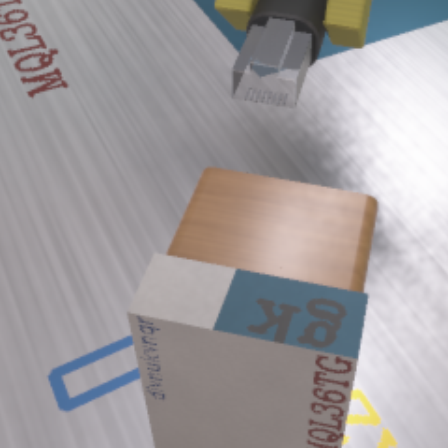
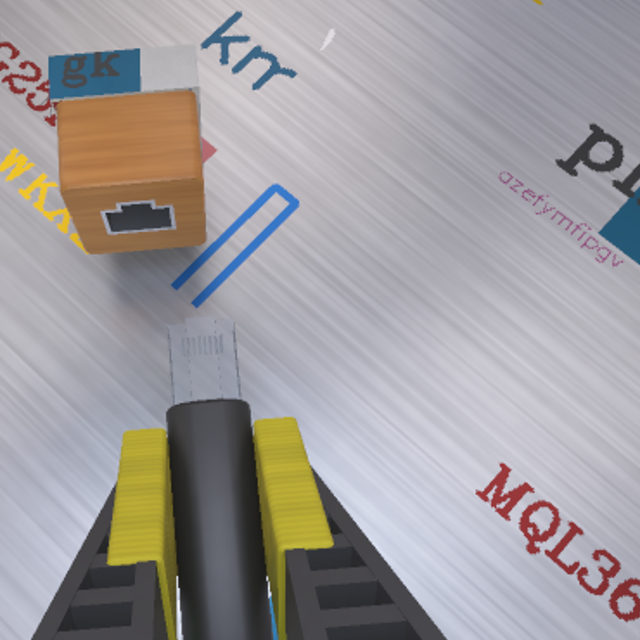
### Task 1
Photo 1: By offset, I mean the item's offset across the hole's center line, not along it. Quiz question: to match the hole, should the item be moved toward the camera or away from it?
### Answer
Away from it

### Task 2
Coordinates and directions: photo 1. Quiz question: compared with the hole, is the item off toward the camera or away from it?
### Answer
Toward it

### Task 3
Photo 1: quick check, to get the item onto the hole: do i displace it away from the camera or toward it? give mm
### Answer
away from the camera, 4.8 mm

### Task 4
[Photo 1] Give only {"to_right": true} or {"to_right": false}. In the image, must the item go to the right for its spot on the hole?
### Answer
{"to_right": true}

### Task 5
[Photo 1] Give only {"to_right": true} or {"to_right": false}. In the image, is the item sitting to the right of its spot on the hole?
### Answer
{"to_right": false}

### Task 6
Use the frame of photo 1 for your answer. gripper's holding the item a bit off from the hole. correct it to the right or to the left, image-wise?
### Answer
to the right
